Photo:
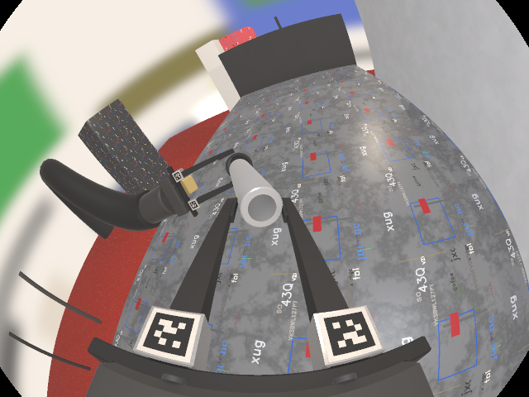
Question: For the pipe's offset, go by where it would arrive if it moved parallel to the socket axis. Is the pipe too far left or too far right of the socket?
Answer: right
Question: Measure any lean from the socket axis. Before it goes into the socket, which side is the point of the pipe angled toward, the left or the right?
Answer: It's angled toward the left.
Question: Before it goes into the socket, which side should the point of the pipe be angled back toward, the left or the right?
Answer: It should be angled back toward the right.
